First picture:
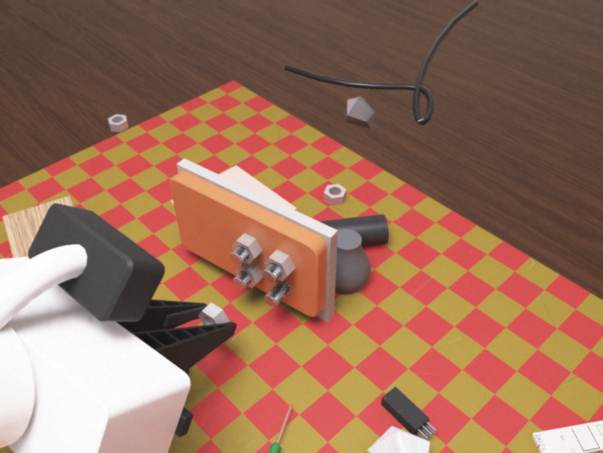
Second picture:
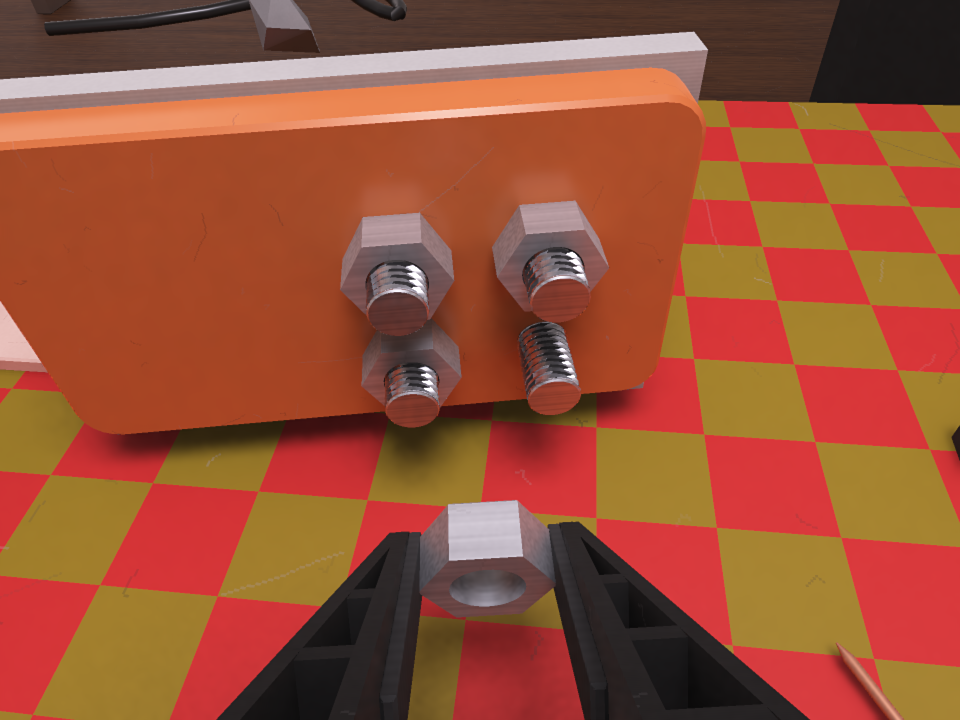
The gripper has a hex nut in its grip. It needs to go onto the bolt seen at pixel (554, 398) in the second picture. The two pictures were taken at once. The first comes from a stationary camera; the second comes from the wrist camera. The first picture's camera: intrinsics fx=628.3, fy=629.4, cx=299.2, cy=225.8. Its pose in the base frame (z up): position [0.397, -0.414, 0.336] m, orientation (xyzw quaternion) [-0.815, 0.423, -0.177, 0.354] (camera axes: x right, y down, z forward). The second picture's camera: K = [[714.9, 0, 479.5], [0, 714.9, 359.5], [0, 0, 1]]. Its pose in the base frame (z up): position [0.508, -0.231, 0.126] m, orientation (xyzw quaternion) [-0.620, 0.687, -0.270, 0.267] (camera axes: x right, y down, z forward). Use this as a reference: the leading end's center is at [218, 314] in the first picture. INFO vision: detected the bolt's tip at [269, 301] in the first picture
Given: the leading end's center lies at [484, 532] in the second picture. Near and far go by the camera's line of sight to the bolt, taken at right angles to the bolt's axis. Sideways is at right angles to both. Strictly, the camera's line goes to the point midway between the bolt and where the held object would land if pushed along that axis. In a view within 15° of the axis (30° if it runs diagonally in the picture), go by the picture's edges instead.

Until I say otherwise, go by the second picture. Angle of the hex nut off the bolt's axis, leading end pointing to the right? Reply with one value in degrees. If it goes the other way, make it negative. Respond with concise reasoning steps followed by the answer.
Leading end at [484, 532]
10 mm back along its center line: [488, 599]
If it were straight, that would be at [491, 599]
The difference has a component of 3.2 px to the left
At about 7.59 px/mm, that's 3.2 / 7.59 = 0.4 mm
Its rear end leans asin(0.4 / 10) = 2° that way, so its leading end points to the right
Answer: 2
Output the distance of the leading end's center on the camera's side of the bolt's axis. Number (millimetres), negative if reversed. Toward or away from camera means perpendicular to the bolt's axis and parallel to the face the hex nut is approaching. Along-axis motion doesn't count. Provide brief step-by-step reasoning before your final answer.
The second picture: leading end at [484, 532], bolt at [554, 398]
The first picture: leading end at [218, 314], bolt at [269, 301]
Let g be the gap along the axis, d the offset away from the second picture's camera, and s the offset to the right in the second picture
s ≈ -14.3 mm
In the second picture it looks 16.4 mm out along the axis: 0.76 g + 0.65 d + 0.05 s = 16.4
In the first picture it looks -17.0 mm across the axis (right is positive): 0.57 d + 0.82 s = -17.0
Solving: g = 30.4 mm, d = -9.3 mm
Answer: 9.3
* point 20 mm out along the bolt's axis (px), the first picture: [250, 322]
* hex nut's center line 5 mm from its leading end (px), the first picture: [213, 319]
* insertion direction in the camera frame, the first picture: [0.58, -0.57, 0.59]
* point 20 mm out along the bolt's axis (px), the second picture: [574, 491]
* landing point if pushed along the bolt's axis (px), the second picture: [468, 377]
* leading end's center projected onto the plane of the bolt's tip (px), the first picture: [250, 283]
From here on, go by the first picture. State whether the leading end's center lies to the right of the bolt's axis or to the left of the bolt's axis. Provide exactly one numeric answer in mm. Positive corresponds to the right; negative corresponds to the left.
-17.0
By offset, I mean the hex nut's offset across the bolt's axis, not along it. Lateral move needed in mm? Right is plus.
17.0 mm
